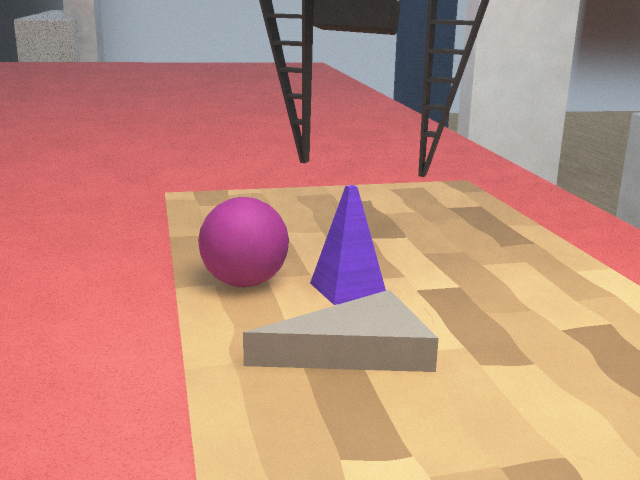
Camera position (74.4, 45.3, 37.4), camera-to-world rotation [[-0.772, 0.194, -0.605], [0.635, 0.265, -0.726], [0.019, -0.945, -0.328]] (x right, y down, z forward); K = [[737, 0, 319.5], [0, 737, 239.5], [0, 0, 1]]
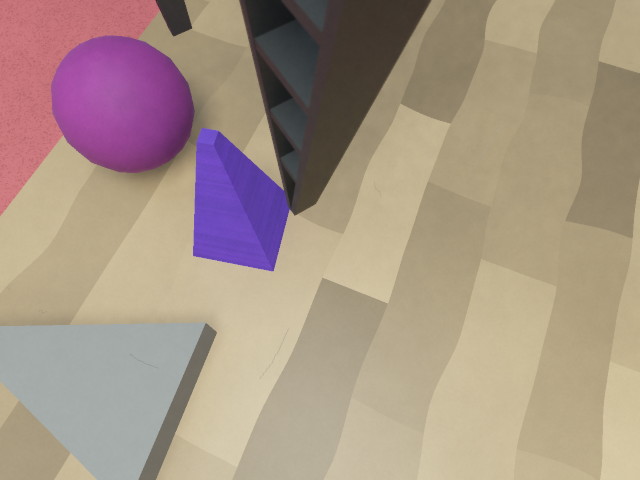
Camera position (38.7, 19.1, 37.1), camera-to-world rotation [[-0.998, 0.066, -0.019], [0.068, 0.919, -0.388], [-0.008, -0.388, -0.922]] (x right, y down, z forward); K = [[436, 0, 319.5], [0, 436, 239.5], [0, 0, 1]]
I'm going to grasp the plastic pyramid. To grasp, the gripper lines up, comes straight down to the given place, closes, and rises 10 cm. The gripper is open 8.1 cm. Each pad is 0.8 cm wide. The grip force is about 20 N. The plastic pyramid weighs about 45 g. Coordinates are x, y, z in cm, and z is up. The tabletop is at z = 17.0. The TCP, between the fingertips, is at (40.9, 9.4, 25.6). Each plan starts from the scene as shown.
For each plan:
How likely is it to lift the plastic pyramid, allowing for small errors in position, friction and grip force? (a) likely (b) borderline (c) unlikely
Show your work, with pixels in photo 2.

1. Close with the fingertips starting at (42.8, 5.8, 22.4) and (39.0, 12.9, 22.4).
Open fingertips: (205, 94) and (303, 241)
Their height above the table: 5.4 cm
Way in: clear.
The fingers overlap it by 1.1 cm from their tips.
They meet a corner or a slope.
That's too steep for friction to hold.
Answer: c

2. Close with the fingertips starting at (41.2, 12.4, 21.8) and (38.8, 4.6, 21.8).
Open fingertips: (244, 237) and (296, 77)
Their height above the table: 4.8 cm
Way in: clear.
Between the pads: nothing. They close 0.2 cm to the side of it.
Answer: c

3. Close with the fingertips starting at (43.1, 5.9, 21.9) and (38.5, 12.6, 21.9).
Open fingertips: (199, 104) and (314, 237)
Their height above the table: 4.9 cm
Way in: clear.
The fingers overlap it by 1.4 cm from their tips.
They meet a corner or a slope.
That's too steep for friction to hold.
Answer: c

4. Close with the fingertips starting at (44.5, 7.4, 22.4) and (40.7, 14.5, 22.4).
Open fingertips: (162, 125) and (257, 284)
Their height above the table: 5.4 cm
Way in: clear.
The fingers overlap it by 1.3 cm from their tips.
They meet a corner or a slope.
That's too steep for friction to hold.
Answer: c

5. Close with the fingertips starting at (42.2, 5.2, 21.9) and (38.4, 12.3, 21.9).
Open fingertips: (221, 89) and (317, 229)
Their height above the table: 4.9 cm
Way in: clear.
Between the pads: nothing. They close 0.3 cm to the side of it.
Answer: c
